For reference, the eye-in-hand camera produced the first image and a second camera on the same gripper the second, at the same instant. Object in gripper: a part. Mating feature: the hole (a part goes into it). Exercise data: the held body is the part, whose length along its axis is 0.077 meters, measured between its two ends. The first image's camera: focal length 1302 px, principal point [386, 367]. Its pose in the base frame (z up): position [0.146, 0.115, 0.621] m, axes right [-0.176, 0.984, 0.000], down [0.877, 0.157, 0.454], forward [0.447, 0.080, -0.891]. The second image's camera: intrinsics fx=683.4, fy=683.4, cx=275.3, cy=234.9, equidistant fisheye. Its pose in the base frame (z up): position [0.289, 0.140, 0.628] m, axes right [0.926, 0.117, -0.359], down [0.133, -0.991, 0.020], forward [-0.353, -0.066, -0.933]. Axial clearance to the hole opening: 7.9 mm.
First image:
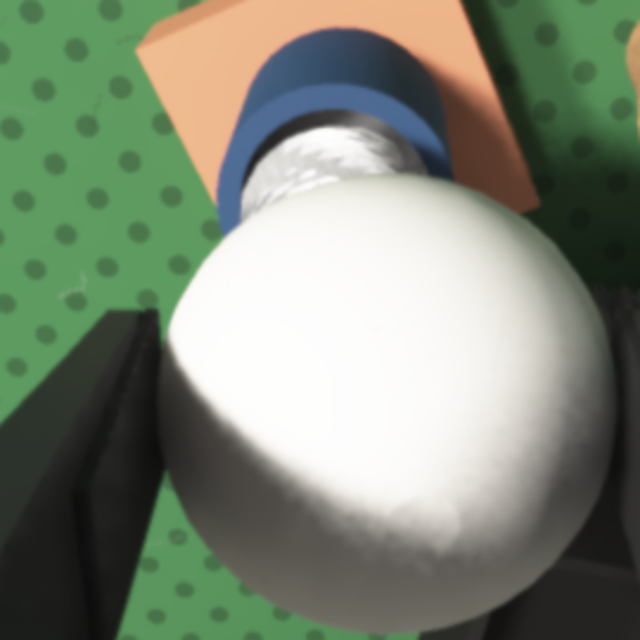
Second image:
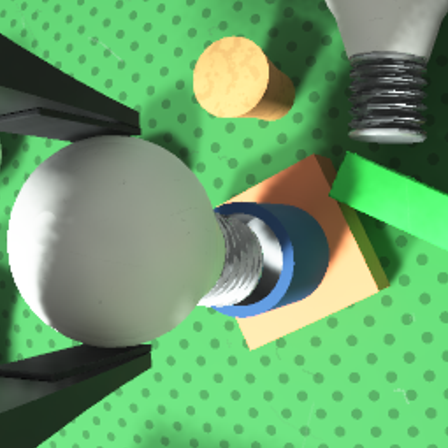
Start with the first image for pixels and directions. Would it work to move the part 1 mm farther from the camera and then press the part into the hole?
No. Tilt the part's back end 8° left, pivoting on its leading end. Then make that move, and slide it straight in.
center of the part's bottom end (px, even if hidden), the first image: [333, 214]
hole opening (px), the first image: [336, 202]
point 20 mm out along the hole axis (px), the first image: [330, 256]
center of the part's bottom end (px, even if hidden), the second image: [223, 261]
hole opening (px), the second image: [238, 259]
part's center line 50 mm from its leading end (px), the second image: [124, 243]
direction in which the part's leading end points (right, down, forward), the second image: [0.37, 0.11, 0.92]
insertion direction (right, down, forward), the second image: [0.36, -0.02, 0.93]
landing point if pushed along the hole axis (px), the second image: [235, 260]
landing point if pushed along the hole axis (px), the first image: [335, 195]
